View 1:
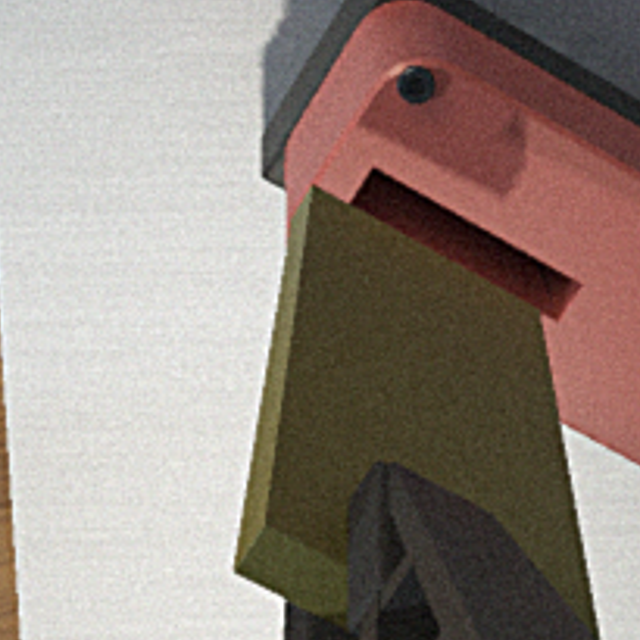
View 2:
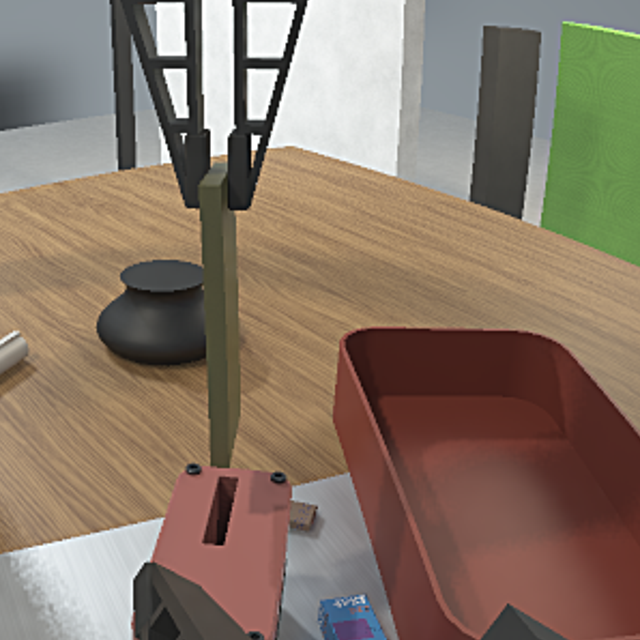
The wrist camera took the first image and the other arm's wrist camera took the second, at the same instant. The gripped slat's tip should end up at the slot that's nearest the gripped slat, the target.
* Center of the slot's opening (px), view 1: [467, 245]
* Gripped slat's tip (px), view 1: [416, 264]
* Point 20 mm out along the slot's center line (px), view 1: [481, 294]
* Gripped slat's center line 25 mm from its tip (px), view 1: [417, 337]
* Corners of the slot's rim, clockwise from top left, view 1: [373, 166], [583, 285], [558, 322], [348, 205]
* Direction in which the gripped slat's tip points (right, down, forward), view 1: [0.03, -0.33, 0.94]
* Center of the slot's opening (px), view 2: [221, 508]
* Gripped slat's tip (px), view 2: [226, 439]
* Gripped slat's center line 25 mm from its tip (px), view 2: [224, 373]
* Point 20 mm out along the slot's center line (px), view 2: [222, 461]
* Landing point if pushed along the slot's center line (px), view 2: [224, 489]
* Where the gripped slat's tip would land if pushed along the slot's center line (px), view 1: [405, 213]
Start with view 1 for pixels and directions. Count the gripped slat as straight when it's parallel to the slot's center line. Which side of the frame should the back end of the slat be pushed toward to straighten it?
Right
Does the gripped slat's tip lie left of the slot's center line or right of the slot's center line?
Left
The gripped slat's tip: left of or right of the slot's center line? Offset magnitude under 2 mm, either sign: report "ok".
Left
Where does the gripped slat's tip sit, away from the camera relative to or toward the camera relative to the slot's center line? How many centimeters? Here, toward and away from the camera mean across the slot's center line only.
Toward, 0.8 cm
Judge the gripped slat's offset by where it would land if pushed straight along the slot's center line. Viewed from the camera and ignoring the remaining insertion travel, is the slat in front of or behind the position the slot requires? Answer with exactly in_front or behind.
in_front
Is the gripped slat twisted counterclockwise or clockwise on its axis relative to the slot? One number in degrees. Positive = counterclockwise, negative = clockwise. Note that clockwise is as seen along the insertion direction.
1
